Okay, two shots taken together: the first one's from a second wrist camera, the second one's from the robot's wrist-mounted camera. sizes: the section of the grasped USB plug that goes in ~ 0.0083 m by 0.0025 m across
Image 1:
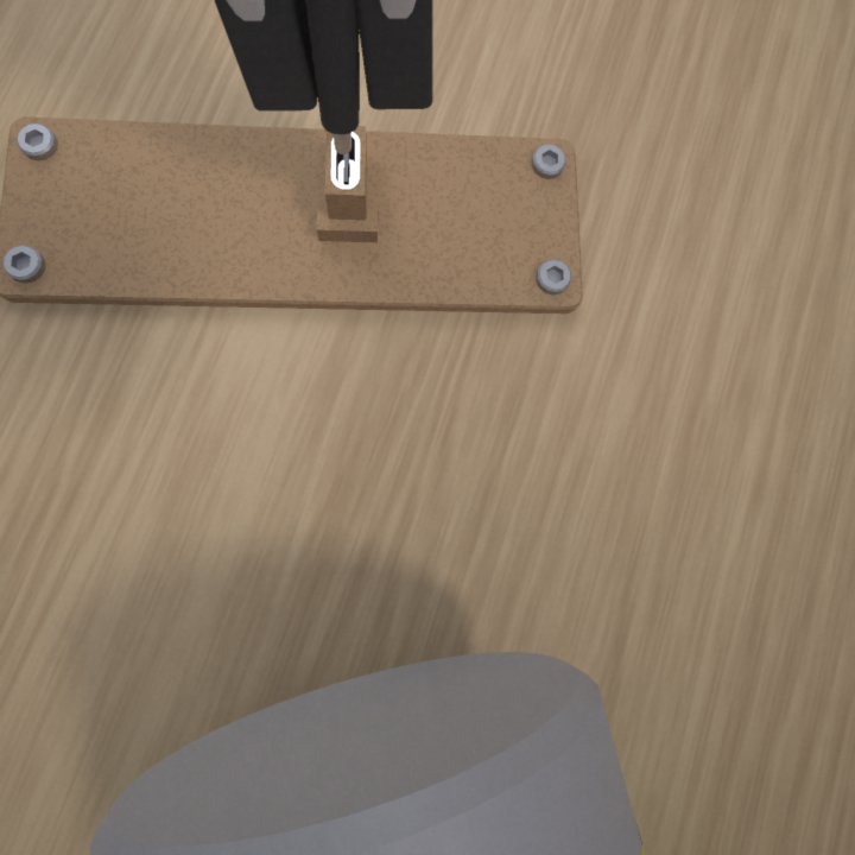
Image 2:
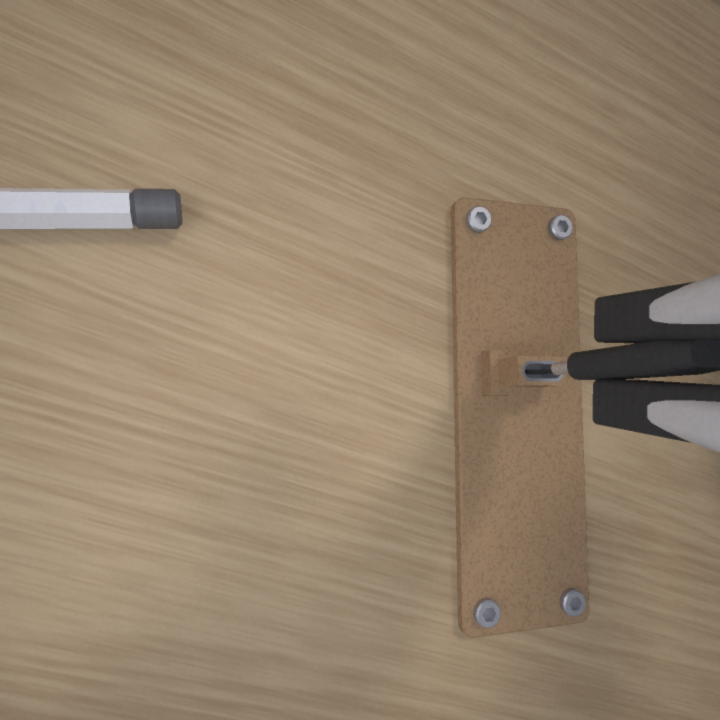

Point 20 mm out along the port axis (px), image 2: (610, 364)
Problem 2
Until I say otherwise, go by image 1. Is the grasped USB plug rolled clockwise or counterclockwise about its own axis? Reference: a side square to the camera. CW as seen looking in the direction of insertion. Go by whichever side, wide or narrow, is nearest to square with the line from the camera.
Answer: Clockwise
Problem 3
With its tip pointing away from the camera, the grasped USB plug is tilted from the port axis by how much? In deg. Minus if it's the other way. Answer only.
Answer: 0
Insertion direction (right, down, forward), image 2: [-0.28, 0.07, 0.96]
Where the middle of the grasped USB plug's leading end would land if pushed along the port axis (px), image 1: (345, 161)
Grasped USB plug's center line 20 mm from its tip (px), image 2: (646, 360)
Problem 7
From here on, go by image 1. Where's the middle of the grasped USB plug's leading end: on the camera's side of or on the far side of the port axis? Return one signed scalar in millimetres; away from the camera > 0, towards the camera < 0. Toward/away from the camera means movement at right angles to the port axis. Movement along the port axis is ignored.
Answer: -0.3
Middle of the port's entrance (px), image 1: (345, 159)
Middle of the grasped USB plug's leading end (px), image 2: (568, 368)
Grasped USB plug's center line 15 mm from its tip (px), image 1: (337, 53)
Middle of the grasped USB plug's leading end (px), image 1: (343, 129)
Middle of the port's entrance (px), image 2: (543, 371)
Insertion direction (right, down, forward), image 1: [-0.08, 0.17, 0.98]
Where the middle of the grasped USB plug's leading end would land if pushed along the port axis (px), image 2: (544, 371)
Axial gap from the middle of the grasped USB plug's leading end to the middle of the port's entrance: 8.0 mm
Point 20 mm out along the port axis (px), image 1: (338, 68)
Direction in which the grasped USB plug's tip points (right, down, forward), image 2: [-0.28, 0.08, 0.96]
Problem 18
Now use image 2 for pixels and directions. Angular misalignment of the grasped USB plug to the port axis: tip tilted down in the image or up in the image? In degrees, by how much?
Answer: 0°
